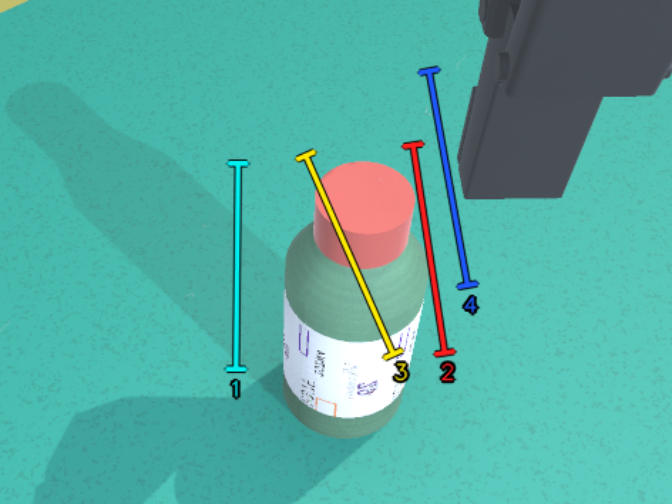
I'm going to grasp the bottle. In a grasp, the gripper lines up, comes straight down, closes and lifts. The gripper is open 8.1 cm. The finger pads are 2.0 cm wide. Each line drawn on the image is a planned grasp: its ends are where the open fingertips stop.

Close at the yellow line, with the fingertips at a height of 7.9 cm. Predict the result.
It's held firmly, and lifts cleanly.
